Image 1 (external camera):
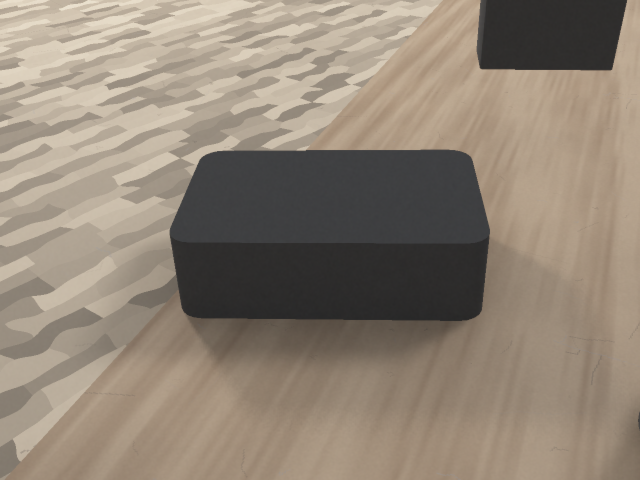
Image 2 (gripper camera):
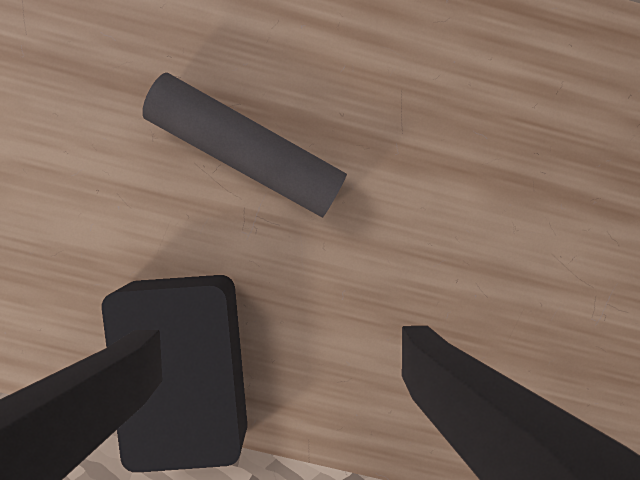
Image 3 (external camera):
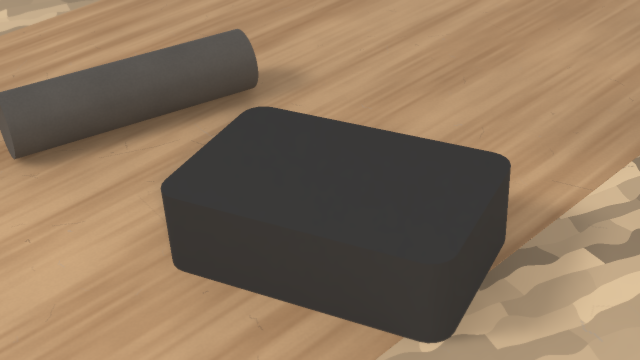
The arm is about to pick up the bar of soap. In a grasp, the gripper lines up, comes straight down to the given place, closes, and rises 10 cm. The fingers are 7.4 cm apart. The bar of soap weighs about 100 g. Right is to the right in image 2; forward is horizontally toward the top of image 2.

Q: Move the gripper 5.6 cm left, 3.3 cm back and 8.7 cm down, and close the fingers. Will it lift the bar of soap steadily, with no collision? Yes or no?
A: Yes

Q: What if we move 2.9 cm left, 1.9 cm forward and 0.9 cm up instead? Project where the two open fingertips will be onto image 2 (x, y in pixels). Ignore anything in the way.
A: (47, 304) and (309, 300)

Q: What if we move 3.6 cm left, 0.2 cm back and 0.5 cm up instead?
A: (33, 369) and (283, 364)

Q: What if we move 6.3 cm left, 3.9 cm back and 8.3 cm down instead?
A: (86, 372) and (239, 369)

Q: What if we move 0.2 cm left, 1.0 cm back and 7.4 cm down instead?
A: (206, 320) and (367, 317)

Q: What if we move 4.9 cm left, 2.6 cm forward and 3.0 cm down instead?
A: (48, 257) and (254, 254)

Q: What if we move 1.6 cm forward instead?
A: (159, 305) and (402, 301)

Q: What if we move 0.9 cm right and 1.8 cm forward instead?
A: (187, 299) and (431, 295)

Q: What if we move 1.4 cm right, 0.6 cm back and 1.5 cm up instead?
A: (196, 396) and (461, 391)
